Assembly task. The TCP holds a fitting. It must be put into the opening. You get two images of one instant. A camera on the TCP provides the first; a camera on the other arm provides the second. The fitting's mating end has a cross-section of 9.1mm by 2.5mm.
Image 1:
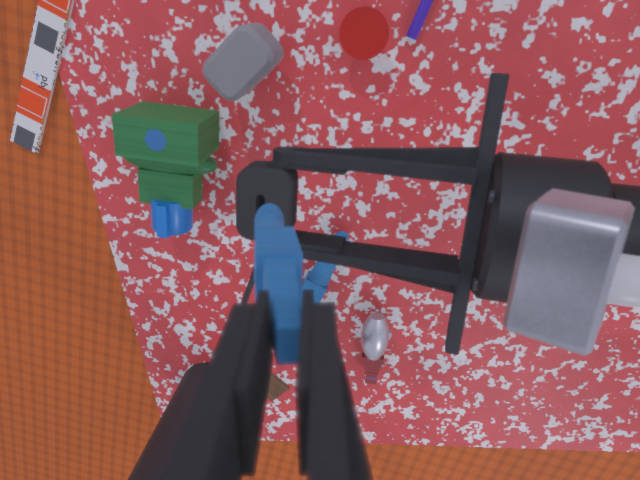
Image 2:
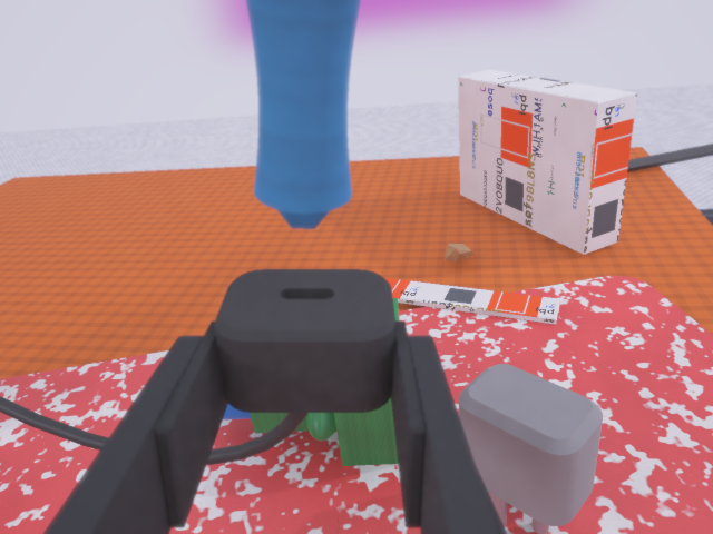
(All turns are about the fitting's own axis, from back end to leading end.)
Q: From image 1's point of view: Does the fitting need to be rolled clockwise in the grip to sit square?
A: no

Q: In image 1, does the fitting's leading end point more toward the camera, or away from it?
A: away
